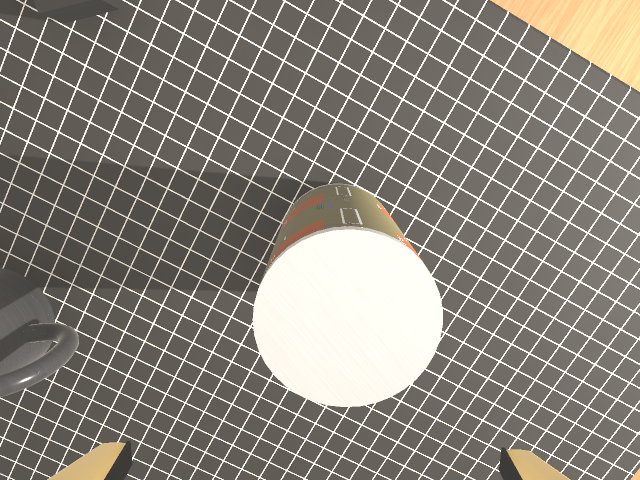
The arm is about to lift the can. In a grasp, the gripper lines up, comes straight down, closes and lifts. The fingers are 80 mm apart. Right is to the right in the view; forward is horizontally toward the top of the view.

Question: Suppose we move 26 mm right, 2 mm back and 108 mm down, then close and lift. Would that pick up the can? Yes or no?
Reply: No
